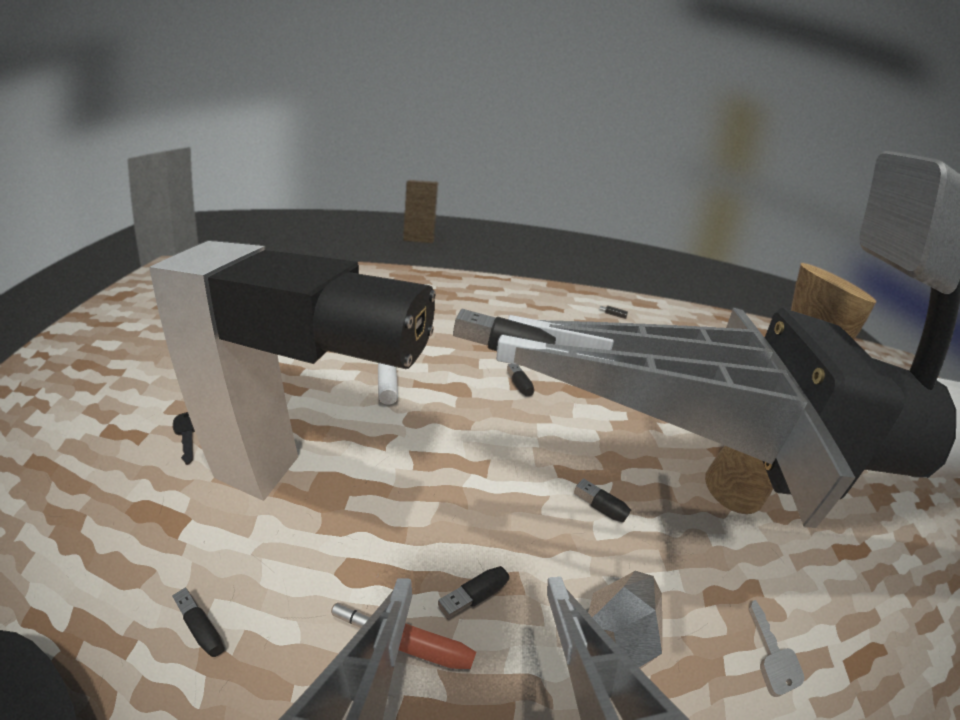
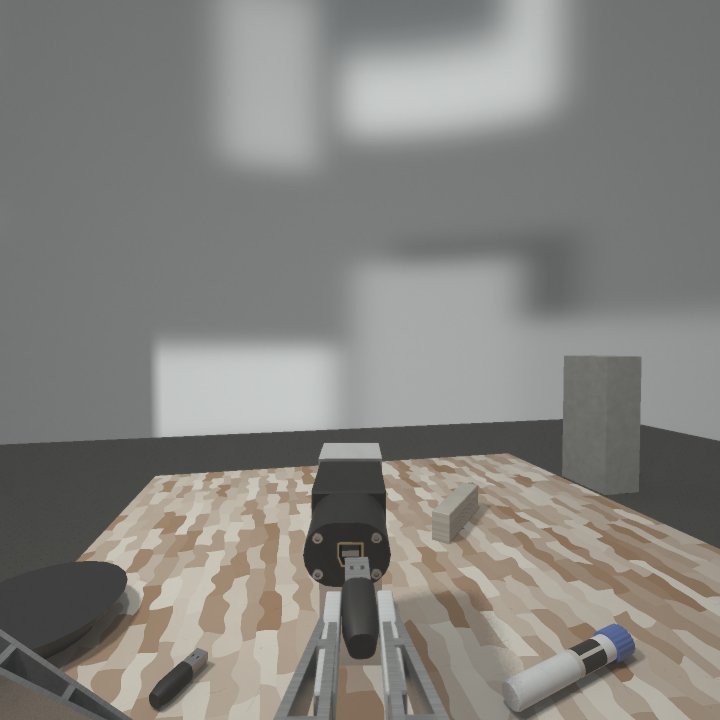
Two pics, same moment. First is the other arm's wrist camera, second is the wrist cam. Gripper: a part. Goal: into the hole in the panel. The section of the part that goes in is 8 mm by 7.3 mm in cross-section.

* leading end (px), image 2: (356, 566)
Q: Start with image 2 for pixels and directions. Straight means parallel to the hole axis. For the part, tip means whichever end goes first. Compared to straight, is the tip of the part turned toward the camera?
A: Yes
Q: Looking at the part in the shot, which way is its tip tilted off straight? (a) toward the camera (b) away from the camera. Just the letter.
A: a
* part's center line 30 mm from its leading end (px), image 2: (361, 638)
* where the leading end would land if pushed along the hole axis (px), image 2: (356, 549)
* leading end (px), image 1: (456, 322)
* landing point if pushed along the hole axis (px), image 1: (423, 316)
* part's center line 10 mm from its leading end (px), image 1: (485, 330)
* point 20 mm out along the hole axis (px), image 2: (349, 587)
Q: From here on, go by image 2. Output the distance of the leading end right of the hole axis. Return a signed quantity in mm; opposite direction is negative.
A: 2
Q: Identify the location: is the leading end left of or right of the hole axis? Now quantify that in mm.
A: right, 2 mm
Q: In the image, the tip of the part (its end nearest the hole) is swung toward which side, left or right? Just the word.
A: left
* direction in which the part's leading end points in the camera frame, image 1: [-0.96, -0.27, 0.05]
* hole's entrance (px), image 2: (350, 554)
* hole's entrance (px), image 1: (420, 324)
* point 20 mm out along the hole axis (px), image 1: (478, 336)
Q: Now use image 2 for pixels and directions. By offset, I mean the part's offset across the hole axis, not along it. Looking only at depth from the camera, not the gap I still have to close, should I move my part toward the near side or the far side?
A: Toward the far side.
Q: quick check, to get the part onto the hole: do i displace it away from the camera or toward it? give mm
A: away from the camera, 2 mm
